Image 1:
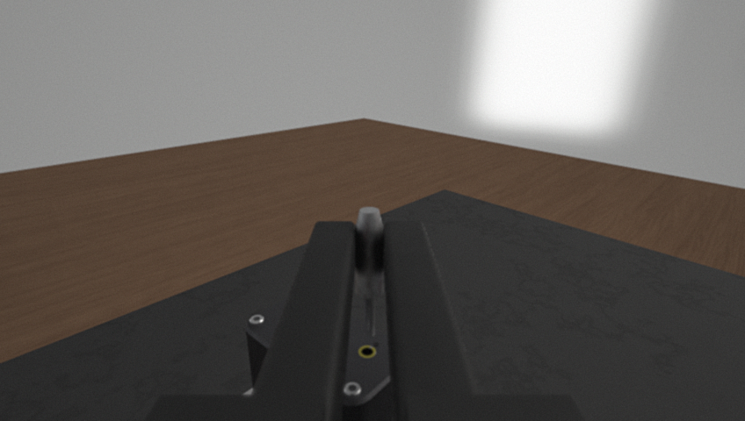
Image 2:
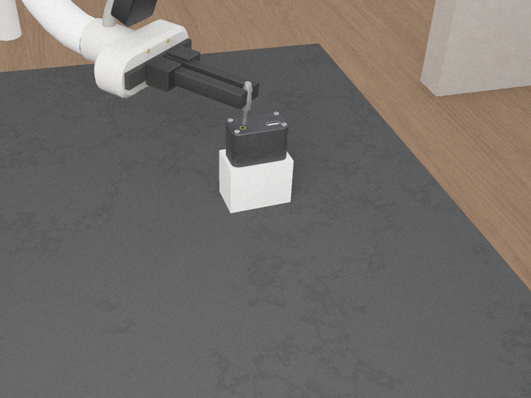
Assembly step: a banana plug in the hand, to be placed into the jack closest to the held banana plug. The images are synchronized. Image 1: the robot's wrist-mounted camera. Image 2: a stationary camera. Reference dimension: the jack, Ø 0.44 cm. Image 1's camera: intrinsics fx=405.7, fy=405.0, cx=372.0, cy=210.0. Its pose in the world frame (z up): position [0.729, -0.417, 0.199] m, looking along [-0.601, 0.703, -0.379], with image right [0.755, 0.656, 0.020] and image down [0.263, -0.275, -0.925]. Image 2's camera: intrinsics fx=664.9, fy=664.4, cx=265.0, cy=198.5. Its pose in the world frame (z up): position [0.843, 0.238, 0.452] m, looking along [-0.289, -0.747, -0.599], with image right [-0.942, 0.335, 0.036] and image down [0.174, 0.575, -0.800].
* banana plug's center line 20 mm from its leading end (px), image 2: (245, 107)

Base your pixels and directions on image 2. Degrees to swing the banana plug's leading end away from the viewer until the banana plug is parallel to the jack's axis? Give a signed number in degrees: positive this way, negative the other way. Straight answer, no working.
-1
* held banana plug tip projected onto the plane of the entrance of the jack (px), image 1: (369, 347)
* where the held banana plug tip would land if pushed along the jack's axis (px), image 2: (244, 128)
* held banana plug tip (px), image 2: (244, 124)
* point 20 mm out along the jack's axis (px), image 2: (243, 110)
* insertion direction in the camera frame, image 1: [-0.02, 0.93, 0.38]

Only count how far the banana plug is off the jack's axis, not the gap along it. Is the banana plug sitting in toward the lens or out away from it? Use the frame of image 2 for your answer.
in
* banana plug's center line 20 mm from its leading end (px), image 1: (369, 286)

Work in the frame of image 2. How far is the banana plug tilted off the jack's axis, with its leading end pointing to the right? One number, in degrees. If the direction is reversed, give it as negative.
-3

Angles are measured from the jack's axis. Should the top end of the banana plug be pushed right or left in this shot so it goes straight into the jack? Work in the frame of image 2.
Left.
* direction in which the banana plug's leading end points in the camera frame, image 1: [0.00, 0.94, 0.33]
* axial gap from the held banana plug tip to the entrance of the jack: 5.5 mm
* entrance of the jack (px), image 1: (367, 351)
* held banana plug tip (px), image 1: (369, 335)
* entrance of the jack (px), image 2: (242, 127)
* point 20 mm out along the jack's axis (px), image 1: (368, 305)
